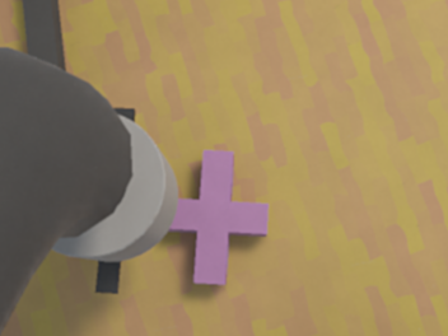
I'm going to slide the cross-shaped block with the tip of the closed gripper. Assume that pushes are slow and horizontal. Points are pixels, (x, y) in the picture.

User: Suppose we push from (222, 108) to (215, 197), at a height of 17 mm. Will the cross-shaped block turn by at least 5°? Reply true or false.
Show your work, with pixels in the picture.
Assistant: In the picture, it goes mostly down.
The center of mass is at (215, 217).
The push's line passes through the center of mass.
Pushing down, through the center of mass, slides it with almost no turn.
Answer: false
